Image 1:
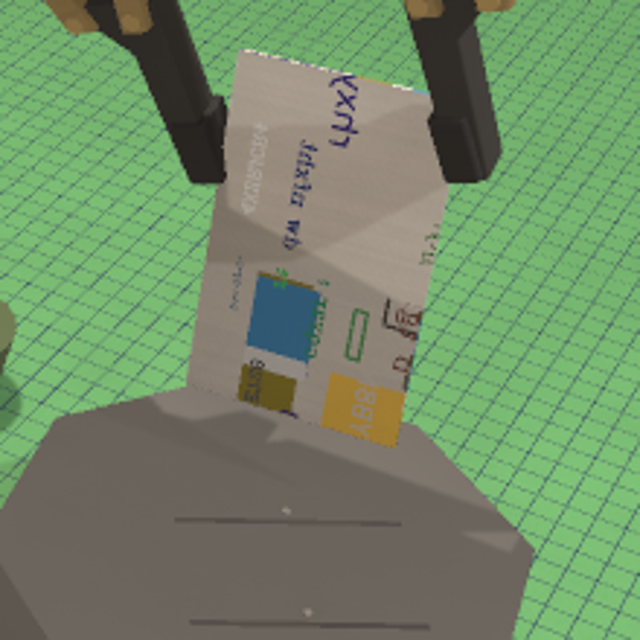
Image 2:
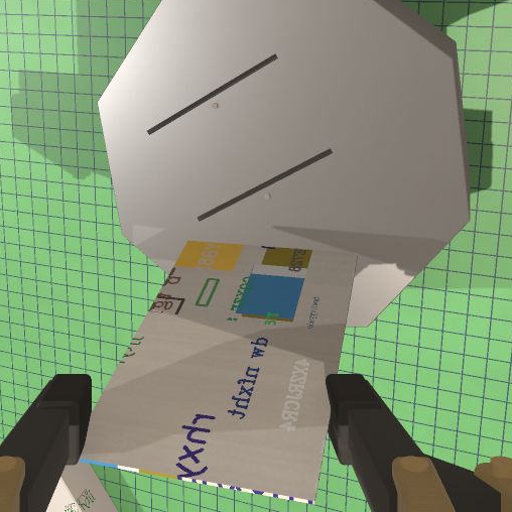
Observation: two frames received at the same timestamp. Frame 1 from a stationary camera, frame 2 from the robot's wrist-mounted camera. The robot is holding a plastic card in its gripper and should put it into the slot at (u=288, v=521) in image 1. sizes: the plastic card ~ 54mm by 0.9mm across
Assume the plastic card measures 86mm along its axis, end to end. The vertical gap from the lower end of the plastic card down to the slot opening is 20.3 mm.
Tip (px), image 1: (288, 415)
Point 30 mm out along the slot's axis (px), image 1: (304, 424)
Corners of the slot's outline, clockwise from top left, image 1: (176, 517), (398, 521), (399, 526), (177, 522)
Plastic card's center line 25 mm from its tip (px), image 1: (305, 321)
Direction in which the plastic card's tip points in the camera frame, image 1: [-0.10, 0.91, 0.40]
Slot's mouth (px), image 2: (261, 186)
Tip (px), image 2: (270, 247)
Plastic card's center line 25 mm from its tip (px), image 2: (251, 296)
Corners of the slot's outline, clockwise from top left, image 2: (197, 216), (328, 148), (331, 153), (200, 221)
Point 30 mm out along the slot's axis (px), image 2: (234, 214)
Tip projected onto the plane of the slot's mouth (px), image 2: (285, 225)
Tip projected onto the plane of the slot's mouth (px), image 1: (277, 480)
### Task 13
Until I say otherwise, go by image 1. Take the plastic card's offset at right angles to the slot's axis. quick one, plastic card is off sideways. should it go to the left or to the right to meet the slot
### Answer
to the right
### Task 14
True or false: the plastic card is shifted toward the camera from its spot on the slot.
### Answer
False
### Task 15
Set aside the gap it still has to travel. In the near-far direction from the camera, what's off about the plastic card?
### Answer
It's too far from the camera.
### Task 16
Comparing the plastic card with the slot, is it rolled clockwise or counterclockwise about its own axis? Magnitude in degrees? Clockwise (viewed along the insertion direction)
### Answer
30° clockwise
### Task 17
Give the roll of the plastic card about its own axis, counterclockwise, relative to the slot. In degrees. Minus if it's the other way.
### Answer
-30
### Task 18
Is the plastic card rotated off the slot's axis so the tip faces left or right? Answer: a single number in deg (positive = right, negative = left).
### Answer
-1
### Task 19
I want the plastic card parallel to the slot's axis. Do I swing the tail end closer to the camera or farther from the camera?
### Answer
Closer
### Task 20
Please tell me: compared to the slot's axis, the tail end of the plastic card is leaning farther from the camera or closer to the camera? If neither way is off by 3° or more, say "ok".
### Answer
Farther
